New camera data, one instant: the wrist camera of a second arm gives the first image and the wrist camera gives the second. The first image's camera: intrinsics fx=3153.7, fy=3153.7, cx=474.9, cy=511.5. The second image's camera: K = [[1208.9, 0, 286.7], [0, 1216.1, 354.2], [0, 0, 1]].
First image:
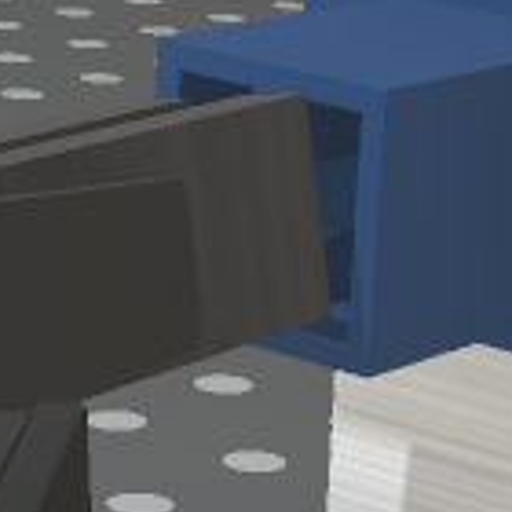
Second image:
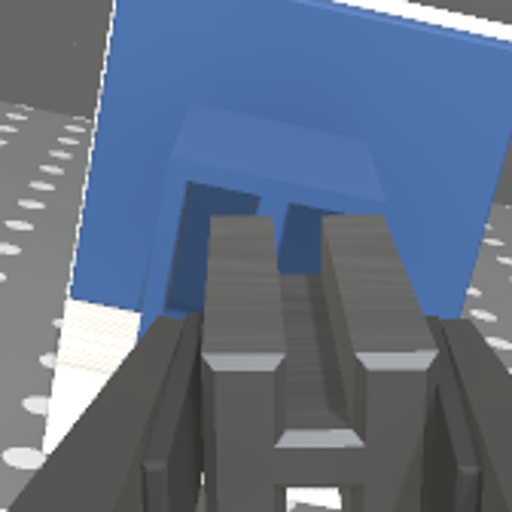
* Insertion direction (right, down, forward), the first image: [0.59, -0.23, 0.78]
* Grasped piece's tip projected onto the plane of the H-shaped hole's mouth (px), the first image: (300, 189)
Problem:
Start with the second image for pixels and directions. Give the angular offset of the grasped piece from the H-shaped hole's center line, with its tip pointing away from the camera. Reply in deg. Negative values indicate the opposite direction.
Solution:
-1
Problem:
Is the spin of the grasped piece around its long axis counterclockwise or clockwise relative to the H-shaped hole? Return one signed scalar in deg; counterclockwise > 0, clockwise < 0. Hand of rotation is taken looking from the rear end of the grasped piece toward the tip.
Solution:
12
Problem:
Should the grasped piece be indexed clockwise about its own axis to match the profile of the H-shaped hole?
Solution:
Yes
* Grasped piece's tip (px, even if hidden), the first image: (238, 204)
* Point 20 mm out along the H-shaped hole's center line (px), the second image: (253, 333)
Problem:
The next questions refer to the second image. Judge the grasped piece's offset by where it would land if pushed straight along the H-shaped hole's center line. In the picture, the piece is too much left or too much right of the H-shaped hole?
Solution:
Too much right
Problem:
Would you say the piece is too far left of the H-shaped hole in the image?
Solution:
No
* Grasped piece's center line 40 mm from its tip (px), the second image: (314, 426)
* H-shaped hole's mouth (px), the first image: (261, 206)
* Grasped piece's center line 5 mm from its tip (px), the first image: (207, 213)
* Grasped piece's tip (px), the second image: (296, 294)
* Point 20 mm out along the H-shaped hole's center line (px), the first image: (131, 238)
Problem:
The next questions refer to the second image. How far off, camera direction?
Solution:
1.8 mm too close to the camera.
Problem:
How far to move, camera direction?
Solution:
1.8 mm away from the camera.
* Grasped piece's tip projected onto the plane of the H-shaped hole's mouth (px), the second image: (295, 272)
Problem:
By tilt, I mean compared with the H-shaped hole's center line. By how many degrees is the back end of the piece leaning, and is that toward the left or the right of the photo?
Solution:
2°, toward the right.
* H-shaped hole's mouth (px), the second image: (256, 283)
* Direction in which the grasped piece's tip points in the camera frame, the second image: [-0.04, -0.38, 0.92]
